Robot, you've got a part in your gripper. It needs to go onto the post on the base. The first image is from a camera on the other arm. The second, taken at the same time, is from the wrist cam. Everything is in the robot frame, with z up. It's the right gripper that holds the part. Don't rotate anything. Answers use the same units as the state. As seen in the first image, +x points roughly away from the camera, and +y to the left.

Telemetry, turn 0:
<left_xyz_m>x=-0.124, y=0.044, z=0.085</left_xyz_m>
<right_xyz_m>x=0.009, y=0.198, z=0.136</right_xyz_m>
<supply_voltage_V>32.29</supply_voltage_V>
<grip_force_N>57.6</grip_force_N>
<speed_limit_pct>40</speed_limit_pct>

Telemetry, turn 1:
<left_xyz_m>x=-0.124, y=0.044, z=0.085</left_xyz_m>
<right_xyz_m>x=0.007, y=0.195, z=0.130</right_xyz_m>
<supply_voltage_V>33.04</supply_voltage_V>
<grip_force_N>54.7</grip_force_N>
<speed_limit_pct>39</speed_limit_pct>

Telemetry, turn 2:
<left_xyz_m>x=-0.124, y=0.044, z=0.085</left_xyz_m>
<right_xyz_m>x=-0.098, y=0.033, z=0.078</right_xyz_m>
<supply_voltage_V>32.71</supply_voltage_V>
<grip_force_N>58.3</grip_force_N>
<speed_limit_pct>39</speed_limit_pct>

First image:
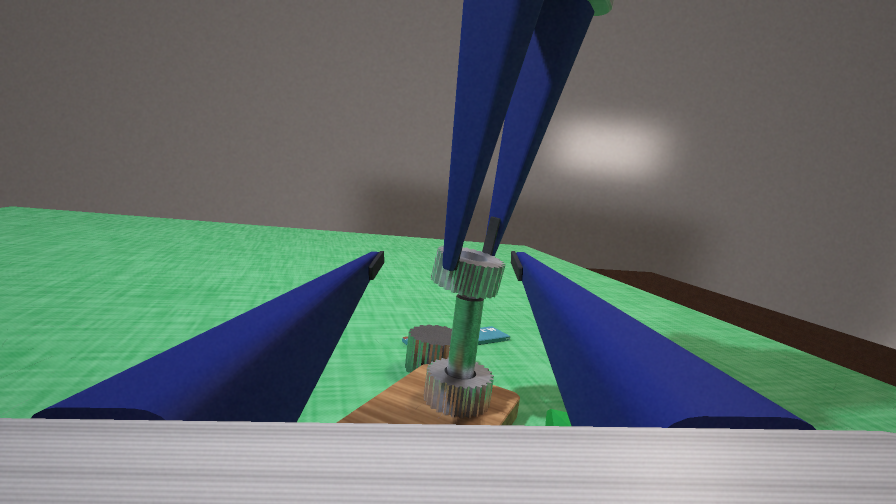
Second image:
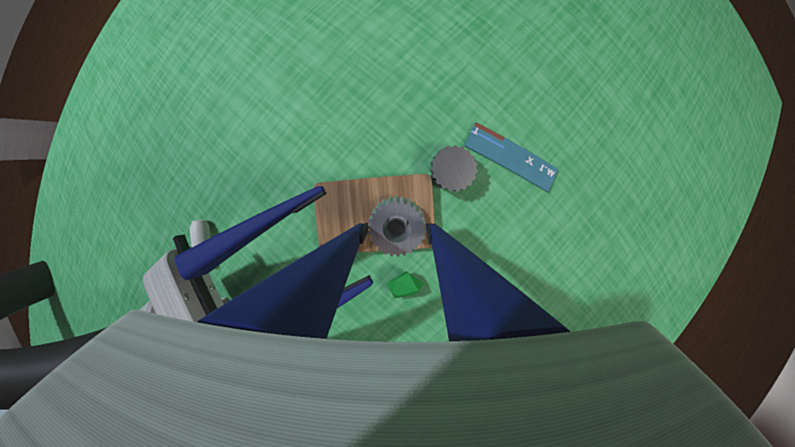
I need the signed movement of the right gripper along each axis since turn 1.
x=-0.105, y=-0.162, z=-0.052
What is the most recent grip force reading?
58.3 N
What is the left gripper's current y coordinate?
0.044
